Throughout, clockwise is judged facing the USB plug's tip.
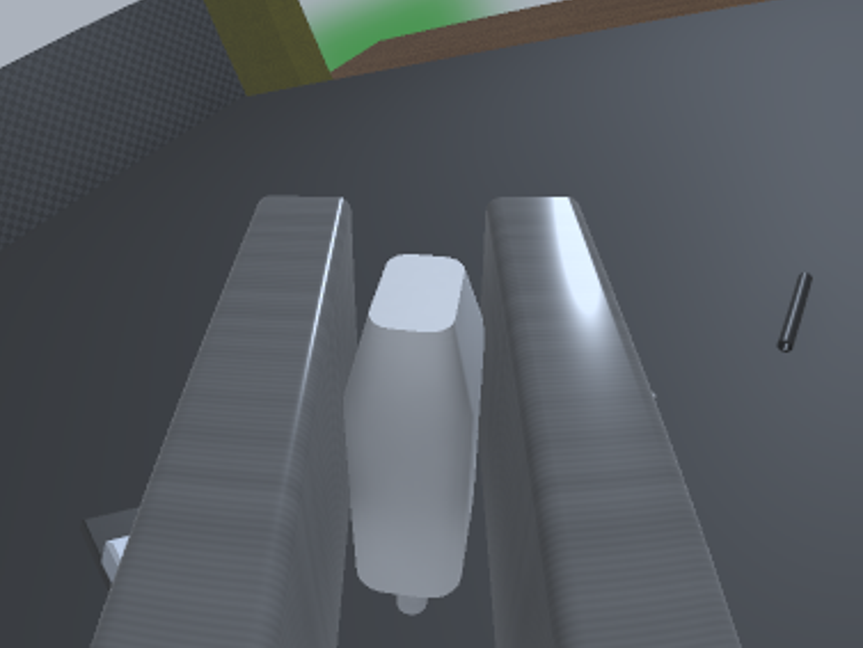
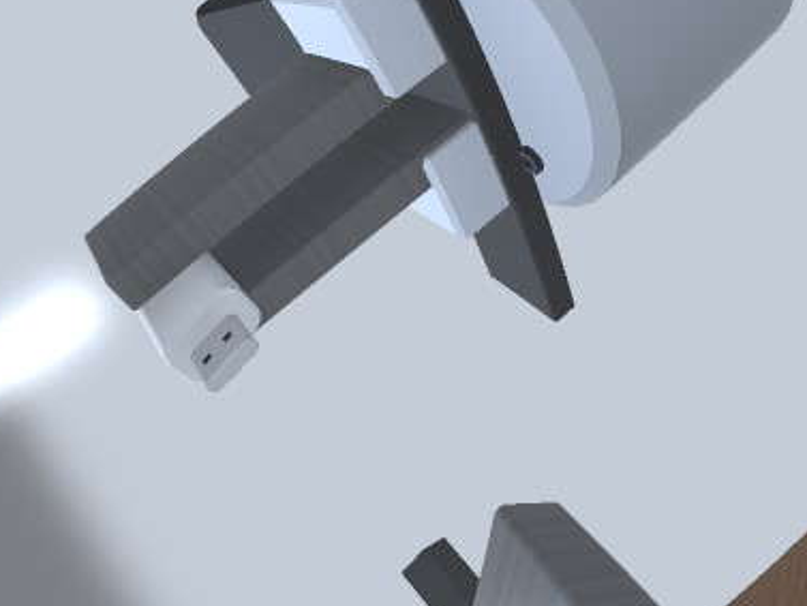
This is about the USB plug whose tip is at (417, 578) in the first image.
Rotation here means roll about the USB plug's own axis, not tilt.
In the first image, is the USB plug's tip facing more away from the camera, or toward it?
away
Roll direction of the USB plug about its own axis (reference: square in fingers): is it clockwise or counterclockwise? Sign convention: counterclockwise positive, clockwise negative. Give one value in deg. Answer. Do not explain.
9
